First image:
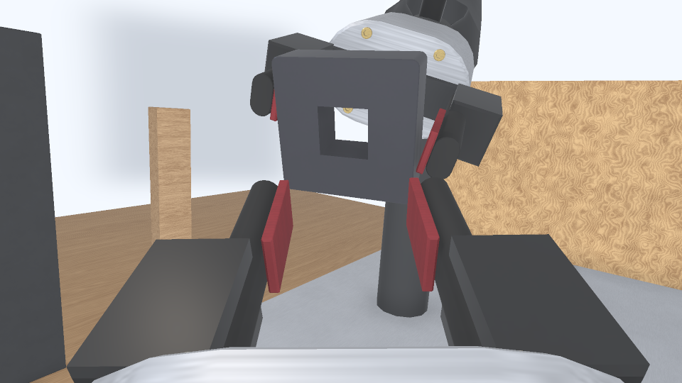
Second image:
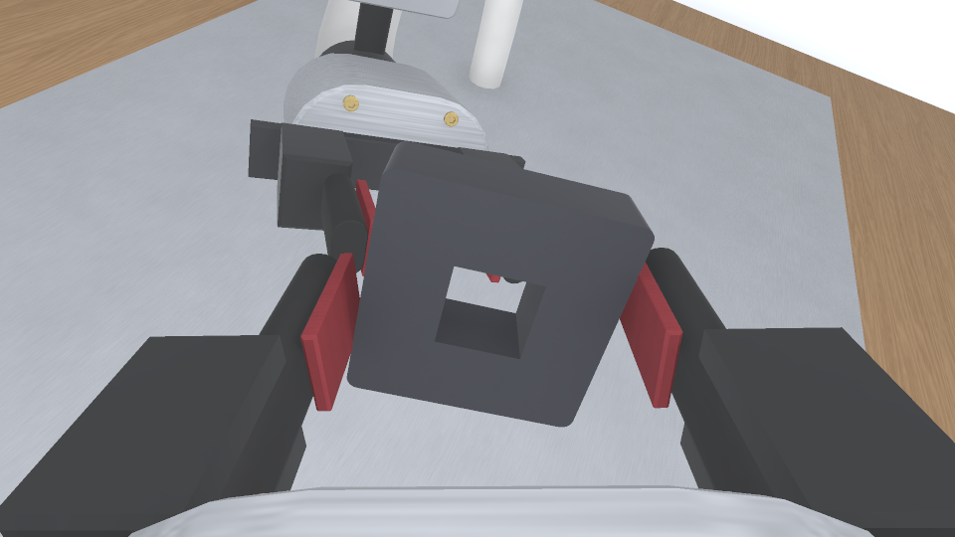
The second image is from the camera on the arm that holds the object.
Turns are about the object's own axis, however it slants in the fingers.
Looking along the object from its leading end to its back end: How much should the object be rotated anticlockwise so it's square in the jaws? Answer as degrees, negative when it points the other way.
-15.3
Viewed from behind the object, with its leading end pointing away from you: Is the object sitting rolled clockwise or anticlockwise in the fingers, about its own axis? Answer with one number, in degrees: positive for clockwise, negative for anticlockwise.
+15.3
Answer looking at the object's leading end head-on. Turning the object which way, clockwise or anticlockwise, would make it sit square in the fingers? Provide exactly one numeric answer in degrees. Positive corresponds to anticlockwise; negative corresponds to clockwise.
-15.3
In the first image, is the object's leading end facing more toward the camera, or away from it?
toward
